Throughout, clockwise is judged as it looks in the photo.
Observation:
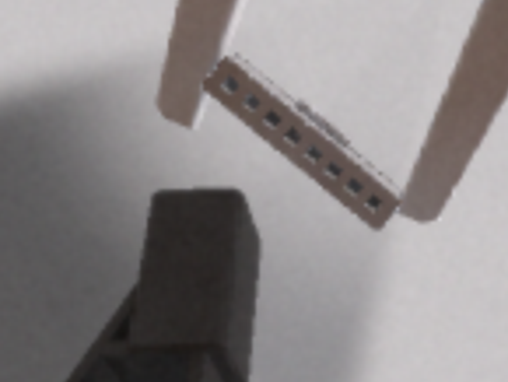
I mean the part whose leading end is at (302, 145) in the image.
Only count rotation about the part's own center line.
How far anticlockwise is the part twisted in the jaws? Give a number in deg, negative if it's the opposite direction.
-18

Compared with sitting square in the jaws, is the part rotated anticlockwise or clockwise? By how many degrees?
Clockwise, 18°
